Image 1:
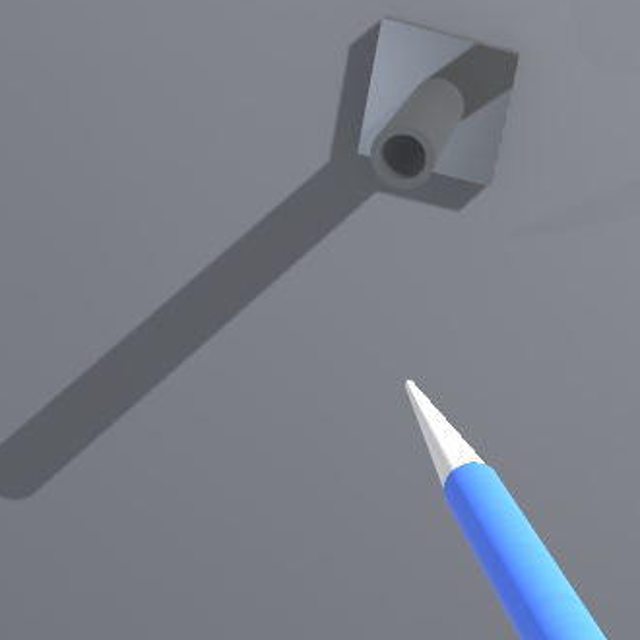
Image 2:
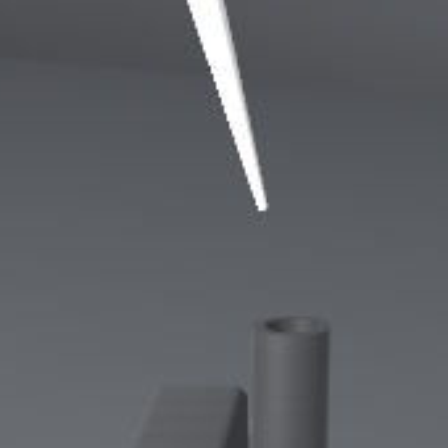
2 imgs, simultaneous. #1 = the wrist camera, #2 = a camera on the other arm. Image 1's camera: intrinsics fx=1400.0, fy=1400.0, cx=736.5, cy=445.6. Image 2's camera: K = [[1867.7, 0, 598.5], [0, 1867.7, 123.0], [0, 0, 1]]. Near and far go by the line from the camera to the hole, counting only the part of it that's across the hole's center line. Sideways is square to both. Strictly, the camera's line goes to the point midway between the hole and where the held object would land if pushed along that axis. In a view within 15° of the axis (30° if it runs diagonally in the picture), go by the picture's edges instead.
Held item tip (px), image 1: (409, 384)
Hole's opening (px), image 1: (403, 157)
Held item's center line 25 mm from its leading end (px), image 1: (439, 435)
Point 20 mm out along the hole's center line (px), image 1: (385, 183)
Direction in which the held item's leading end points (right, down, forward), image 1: [-0.37, -0.31, 0.87]
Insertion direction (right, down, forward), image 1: [-0.10, -0.37, 0.92]
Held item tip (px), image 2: (263, 208)
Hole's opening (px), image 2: (292, 325)
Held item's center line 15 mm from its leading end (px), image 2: (235, 105)
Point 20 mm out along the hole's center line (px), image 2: (295, 164)
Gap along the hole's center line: 8 mm
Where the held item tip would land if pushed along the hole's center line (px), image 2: (262, 264)
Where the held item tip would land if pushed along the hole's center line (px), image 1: (414, 367)
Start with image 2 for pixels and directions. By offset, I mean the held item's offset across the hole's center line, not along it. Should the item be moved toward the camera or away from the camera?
toward the camera
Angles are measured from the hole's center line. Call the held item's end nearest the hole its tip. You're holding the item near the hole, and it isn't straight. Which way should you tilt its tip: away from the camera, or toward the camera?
toward
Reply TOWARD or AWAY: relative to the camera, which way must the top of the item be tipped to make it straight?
AWAY
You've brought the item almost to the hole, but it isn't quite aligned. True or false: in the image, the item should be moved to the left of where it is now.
False
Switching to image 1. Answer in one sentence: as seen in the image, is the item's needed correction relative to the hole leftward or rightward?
Its needed correction is leftward.
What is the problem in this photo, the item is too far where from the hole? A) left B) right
B
